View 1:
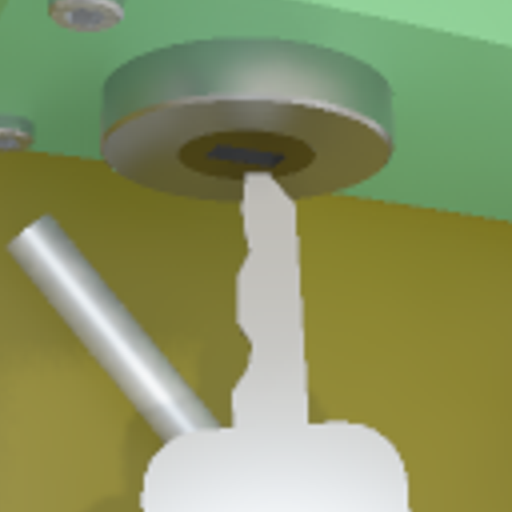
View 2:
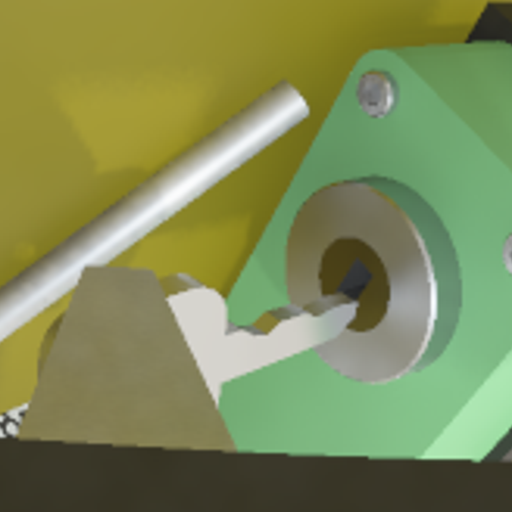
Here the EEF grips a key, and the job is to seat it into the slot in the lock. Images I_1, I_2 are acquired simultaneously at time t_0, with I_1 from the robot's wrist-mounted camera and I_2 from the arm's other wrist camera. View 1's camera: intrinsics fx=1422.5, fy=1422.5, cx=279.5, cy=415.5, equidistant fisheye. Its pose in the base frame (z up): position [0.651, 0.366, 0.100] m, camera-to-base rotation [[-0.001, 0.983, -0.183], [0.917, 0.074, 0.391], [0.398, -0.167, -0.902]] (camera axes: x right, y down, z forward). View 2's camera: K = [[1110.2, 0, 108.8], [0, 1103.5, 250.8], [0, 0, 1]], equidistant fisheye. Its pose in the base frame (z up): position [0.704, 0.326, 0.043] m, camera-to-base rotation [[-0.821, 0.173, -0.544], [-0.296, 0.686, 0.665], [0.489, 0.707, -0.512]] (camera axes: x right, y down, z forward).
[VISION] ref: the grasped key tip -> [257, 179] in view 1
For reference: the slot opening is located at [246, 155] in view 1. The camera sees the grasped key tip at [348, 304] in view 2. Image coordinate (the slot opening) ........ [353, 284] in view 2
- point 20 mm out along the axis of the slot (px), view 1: [244, 379]
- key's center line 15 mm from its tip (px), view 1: [266, 349]
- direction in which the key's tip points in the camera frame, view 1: [-0.06, -0.98, 0.20]
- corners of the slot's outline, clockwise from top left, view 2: [357, 257], [373, 275], [349, 311], [334, 292]
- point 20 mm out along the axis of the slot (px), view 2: [232, 318]
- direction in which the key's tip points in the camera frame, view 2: [0.82, -0.23, 0.53]
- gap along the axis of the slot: 3.1 mm
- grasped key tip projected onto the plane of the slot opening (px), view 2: [365, 298]
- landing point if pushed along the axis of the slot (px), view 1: [257, 146]

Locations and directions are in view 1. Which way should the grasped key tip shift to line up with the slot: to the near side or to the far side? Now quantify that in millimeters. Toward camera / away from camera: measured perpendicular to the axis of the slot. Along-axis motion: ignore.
2.3 mm to the far side

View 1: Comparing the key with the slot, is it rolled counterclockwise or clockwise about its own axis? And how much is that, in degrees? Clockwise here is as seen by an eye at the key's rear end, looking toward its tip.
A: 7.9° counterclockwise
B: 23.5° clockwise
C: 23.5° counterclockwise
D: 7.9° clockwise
C

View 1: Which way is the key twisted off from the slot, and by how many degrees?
Counterclockwise, 23.5°

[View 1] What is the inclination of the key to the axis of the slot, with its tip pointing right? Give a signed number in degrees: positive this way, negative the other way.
-3.3

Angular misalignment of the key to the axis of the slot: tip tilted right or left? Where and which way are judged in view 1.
left
